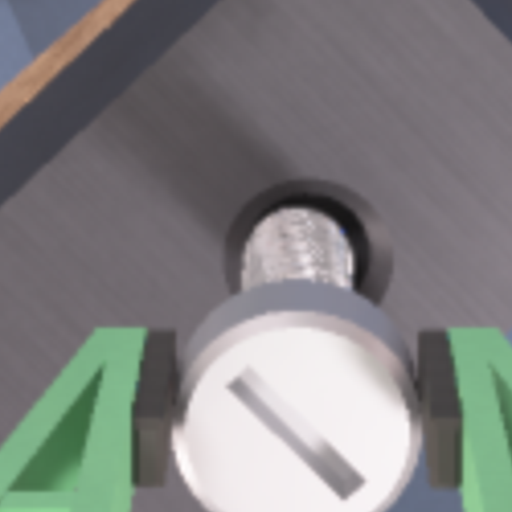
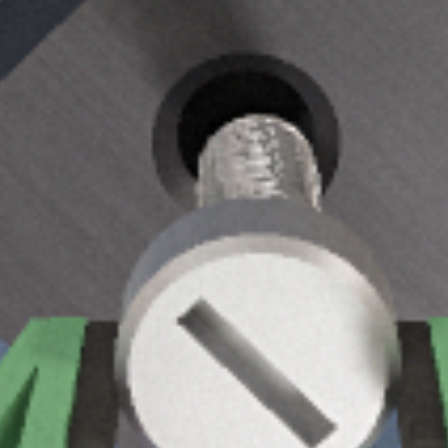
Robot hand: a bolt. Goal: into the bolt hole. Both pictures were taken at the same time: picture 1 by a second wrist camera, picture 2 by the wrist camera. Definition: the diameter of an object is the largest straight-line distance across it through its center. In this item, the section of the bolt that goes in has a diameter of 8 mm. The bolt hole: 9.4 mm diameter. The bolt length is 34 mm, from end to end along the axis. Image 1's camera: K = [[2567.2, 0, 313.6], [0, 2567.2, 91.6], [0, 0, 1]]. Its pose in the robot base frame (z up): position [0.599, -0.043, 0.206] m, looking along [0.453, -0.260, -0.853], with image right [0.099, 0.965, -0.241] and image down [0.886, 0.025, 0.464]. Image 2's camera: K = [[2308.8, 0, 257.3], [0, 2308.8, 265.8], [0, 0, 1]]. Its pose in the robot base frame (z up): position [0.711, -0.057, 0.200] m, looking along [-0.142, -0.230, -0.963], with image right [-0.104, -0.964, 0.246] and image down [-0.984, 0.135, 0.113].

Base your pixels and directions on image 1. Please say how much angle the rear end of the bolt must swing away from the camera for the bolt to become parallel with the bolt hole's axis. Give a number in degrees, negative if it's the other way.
0
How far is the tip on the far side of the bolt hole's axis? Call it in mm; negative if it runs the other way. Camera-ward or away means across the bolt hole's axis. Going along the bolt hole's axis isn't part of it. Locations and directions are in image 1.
-1.0
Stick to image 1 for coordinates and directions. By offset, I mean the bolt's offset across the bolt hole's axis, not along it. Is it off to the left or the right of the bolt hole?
left
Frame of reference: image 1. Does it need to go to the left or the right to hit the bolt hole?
right
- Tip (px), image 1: (297, 257)
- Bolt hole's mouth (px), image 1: (308, 260)
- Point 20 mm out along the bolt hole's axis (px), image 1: (309, 354)
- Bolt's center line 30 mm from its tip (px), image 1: (297, 409)
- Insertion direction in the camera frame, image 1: [-0.01, -0.25, 0.97]
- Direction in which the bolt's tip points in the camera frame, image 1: [-0.01, -0.25, 0.97]
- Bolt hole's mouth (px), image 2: (246, 144)
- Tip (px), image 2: (257, 170)
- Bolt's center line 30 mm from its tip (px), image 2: (257, 344)
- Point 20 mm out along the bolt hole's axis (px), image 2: (244, 247)
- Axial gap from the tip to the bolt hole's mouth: 2.4 mm
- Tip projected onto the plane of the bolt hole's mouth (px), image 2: (257, 158)
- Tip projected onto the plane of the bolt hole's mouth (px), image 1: (297, 247)
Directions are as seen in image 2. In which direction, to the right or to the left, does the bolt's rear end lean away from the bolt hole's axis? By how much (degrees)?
0°
